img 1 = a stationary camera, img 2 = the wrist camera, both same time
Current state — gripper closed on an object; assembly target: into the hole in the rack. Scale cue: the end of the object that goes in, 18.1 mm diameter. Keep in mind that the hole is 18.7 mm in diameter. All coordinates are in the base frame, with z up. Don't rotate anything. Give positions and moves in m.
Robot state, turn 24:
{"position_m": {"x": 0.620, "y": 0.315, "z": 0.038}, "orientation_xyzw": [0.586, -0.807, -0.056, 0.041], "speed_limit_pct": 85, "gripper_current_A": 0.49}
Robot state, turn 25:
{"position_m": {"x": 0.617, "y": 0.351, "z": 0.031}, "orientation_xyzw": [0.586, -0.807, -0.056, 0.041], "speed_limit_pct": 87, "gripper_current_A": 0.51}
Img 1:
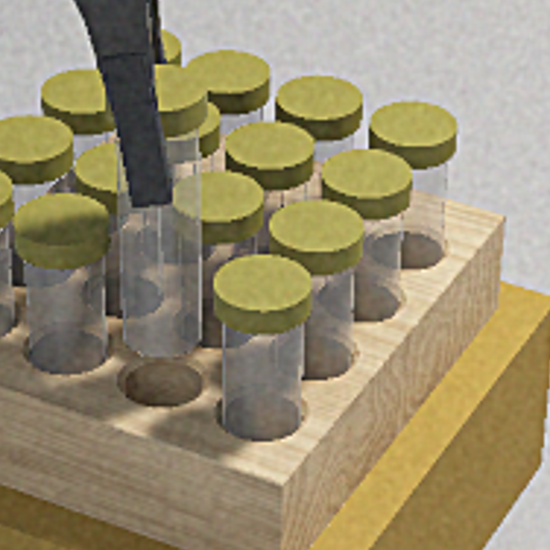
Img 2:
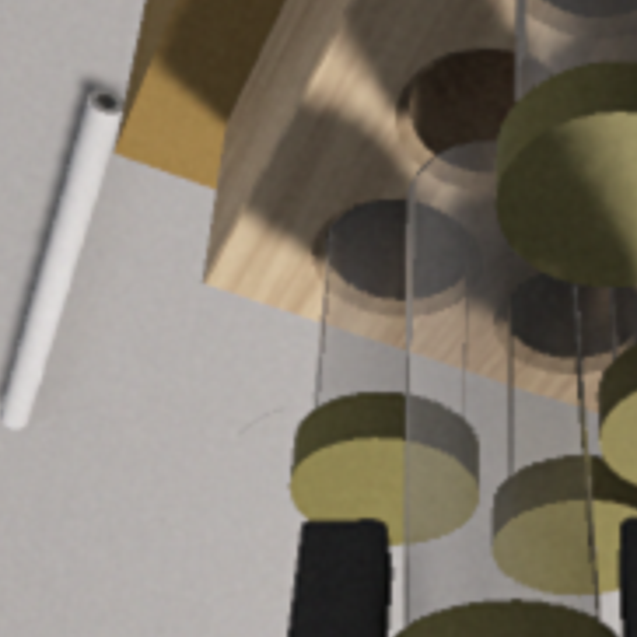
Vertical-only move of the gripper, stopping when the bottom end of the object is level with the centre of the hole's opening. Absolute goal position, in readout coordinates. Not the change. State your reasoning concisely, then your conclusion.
Now at {"x": 0.617, "y": 0.351, "z": 0.031}
Move by {"x": 0.000, "y": 0.000, "z": -0.012}
x: 0.617 + 0.000 = 0.617
y: 0.351 + 0.000 = 0.351
z: 0.031 - 0.012 = 0.019
Final answer: {"x": 0.617, "y": 0.351, "z": 0.019}
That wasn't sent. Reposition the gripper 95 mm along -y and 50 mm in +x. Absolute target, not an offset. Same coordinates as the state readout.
{"x": 0.667, "y": 0.256, "z": 0.031}
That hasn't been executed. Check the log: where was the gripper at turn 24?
{"x": 0.620, "y": 0.315, "z": 0.038}
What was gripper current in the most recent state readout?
0.51 A
